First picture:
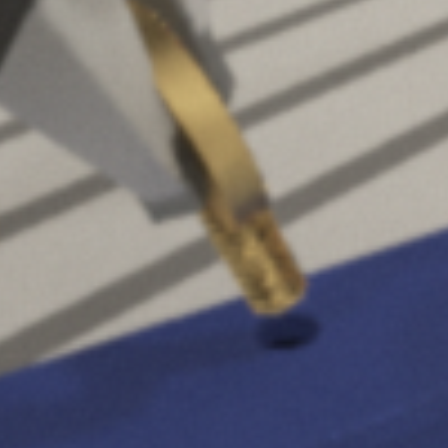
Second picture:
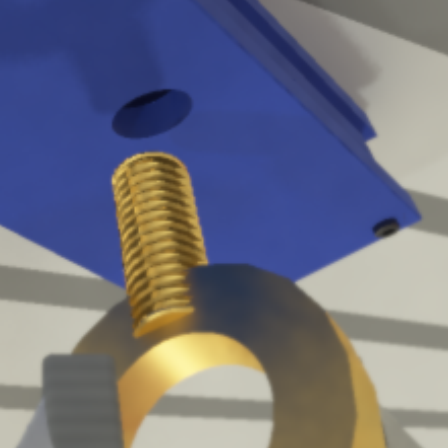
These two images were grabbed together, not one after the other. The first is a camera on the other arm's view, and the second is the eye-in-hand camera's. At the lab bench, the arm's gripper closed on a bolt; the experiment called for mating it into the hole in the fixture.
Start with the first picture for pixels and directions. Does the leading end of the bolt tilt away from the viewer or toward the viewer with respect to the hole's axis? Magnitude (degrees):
away, 10 deg
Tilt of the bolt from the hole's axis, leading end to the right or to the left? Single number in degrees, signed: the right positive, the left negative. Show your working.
Leading end at (279, 293)
30 mm back along its center line: (198, 149)
If it were straight, that would be at (261, 118)
The difference has a component of 65.7 px to the left
At about 6.87 px/mm, that's 65.7 / 6.87 = 9.6 mm
Its back end leans asin(9.6 / 30) = 19° that way, so its leading end points to the right
Answer: +19
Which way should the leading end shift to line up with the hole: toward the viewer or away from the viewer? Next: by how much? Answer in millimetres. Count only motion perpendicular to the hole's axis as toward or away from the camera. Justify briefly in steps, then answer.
The first picture: leading end at (279, 293), hole at (286, 331)
The second picture: leading end at (150, 178), hole at (152, 114)
Let g be the gap along the axis, d the offset away from the first picture's camera, and s the offset to the right in the first picture
s ≈ -0.6 mm
In the first picture it looks 5.9 mm out along the axis: 0.86 g + 0.52 d = 5.9
In the second picture it looks -3.1 mm across the axis (right is positive): 0.99 d - 0.12 s = -3.1
Solving: g = 8.8 mm, d = -3.2 mm
Answer: away, 3.2 mm
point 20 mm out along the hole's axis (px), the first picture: (275, 221)
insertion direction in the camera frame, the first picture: [0.05, 0.91, 0.41]
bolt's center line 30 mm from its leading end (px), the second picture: (186, 388)
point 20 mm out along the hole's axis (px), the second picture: (206, 254)
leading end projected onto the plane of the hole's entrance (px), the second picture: (128, 119)
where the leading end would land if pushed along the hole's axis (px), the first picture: (283, 342)
